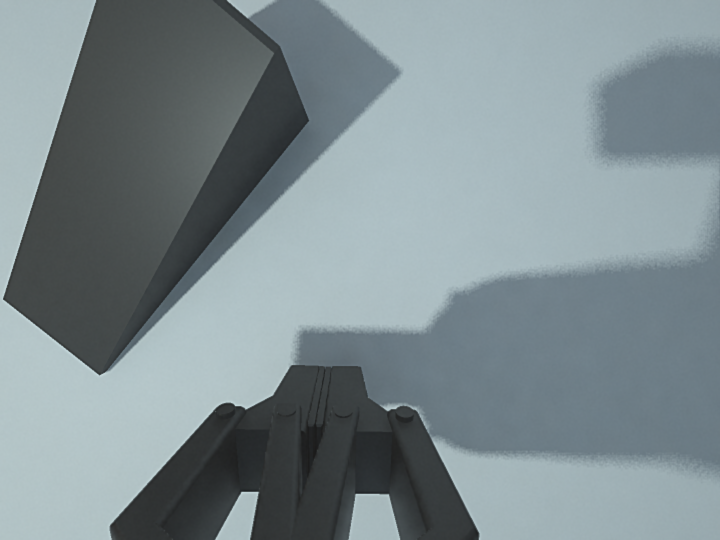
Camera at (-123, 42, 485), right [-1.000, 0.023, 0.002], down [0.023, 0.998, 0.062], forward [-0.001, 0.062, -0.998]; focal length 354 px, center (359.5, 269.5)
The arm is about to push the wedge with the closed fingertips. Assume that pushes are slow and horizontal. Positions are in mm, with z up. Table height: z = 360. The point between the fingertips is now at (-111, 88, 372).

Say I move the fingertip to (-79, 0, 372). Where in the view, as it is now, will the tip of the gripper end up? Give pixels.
(217, 116)

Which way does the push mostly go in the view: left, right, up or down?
up

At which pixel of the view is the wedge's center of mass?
(163, 162)

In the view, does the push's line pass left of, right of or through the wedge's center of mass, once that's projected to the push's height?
Right of it

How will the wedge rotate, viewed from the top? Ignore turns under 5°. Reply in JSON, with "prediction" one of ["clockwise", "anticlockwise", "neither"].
{"prediction": "anticlockwise"}

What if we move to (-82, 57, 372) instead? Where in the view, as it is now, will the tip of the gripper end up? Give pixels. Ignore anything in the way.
(234, 297)

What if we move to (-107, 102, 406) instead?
(298, 510)

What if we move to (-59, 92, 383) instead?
(148, 424)

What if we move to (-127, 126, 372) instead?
(376, 501)
